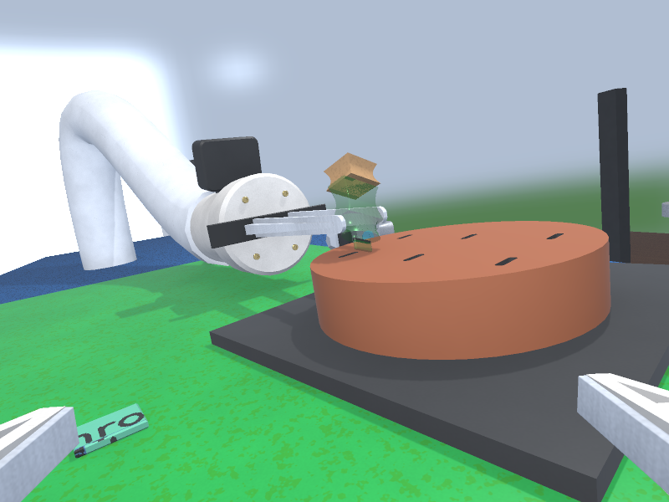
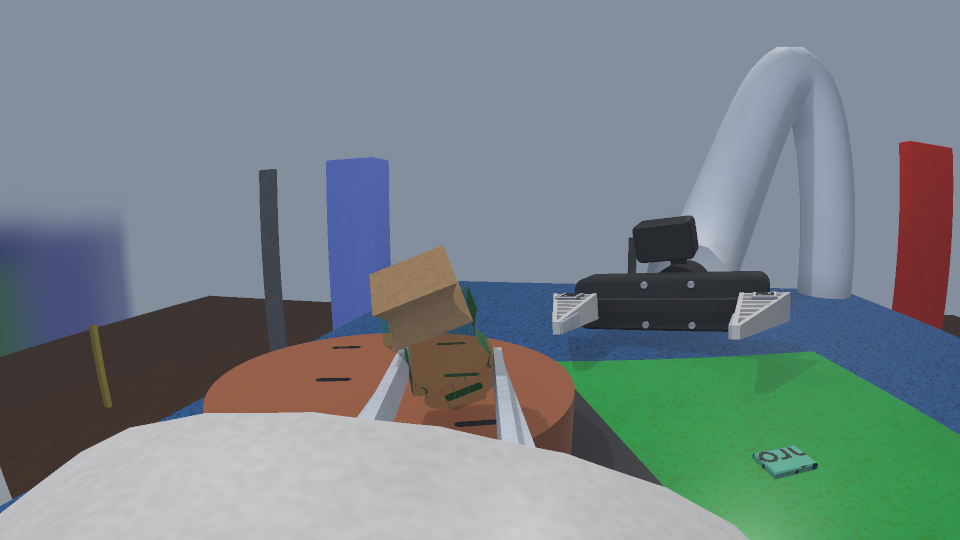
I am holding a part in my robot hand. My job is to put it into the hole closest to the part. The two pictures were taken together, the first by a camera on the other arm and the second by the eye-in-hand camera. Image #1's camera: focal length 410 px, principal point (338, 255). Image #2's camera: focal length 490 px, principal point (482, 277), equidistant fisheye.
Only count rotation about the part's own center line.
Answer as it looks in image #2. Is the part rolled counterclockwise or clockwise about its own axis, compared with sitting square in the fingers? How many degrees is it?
13° counterclockwise
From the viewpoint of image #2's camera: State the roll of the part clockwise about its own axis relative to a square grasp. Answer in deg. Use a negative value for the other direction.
-13
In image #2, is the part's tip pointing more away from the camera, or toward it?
away
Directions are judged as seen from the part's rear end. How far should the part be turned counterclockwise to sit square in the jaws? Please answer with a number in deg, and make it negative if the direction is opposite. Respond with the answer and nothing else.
-13
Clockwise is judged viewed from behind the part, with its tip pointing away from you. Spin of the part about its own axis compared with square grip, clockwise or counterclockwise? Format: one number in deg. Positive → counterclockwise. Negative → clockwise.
13
